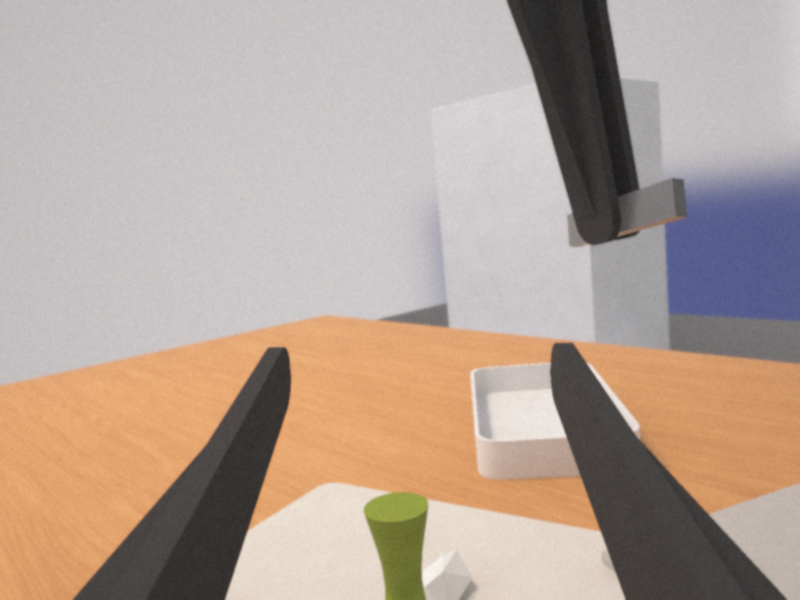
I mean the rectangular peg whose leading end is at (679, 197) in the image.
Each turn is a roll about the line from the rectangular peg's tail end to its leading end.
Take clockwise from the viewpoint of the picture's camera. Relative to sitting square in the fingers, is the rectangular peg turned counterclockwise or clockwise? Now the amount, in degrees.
12° clockwise

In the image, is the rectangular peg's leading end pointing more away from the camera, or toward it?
Toward

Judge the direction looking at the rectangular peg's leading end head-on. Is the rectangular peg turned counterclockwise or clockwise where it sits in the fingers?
Clockwise

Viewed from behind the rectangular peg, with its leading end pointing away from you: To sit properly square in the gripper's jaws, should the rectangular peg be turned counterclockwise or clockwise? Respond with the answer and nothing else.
Clockwise
